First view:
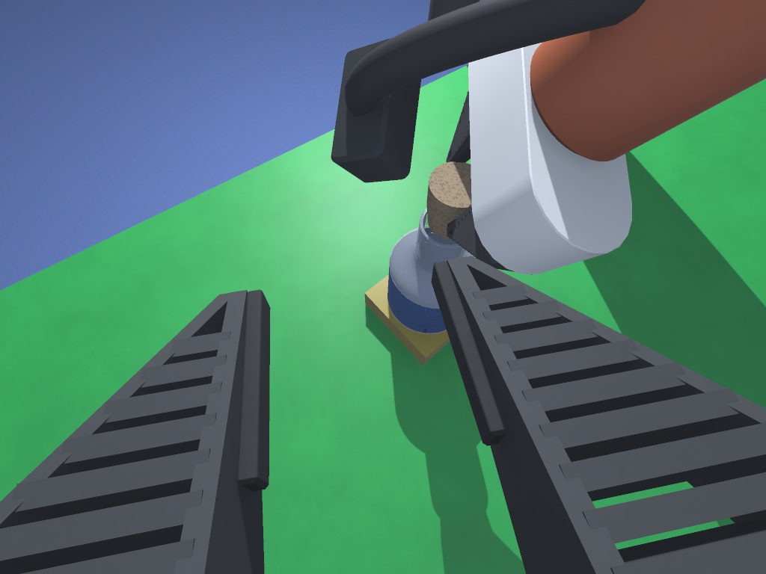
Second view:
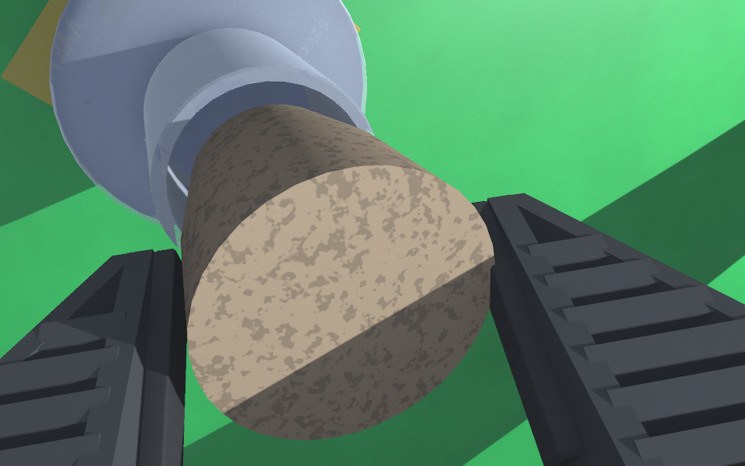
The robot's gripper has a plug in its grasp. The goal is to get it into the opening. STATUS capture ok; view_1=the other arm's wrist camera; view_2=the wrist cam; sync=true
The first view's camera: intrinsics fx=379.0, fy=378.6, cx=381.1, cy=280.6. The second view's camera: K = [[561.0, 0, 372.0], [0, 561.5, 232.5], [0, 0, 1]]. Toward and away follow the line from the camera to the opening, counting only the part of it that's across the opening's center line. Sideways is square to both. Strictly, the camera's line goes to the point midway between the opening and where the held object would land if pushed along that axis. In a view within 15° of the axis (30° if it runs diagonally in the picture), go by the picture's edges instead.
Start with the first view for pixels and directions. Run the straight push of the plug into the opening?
Yes. It's lined up and straight, so guide it straight in.
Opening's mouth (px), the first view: (447, 223)
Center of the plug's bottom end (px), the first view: (448, 222)
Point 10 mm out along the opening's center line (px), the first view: (450, 213)
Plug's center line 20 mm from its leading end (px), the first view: (453, 200)
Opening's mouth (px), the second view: (273, 183)
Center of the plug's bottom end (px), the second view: (276, 186)
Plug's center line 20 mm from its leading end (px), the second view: (315, 250)
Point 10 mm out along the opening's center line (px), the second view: (289, 211)
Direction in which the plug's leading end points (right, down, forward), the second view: [-0.37, -0.44, 0.82]
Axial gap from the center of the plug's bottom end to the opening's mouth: 1 mm
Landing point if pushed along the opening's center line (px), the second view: (274, 183)
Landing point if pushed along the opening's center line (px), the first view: (447, 223)
